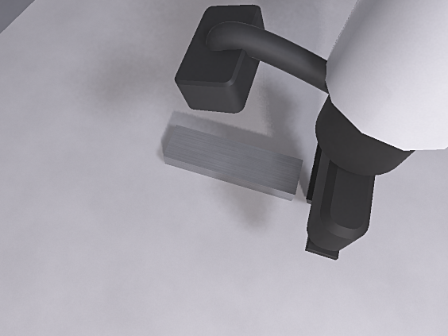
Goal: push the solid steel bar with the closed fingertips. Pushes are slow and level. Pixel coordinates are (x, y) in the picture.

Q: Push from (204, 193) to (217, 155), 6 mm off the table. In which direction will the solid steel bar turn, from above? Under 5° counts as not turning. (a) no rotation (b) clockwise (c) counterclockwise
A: b
